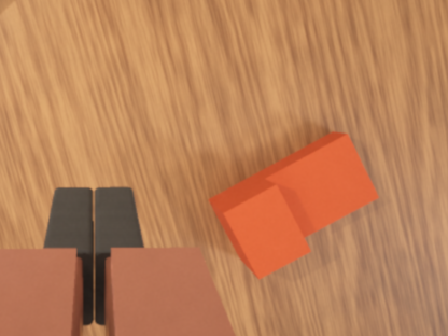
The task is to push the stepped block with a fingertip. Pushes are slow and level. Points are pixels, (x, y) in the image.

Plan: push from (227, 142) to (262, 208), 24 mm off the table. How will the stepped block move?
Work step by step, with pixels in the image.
In the image, it goes mostly down.
The center of mass is at (283, 206). Projected to the push's height, it's at (290, 210).
The push's line passes left of the center of mass.
Pushing down, left of the center of mass, turns it counterclockwise.
Answer: It slides, and turns counterclockwise by about 25° (seen from above).
